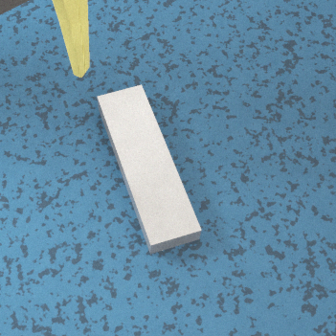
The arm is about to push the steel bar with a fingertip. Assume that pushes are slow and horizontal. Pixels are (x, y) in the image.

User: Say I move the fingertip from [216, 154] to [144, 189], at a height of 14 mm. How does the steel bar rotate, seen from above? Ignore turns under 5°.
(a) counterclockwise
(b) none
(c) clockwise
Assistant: c
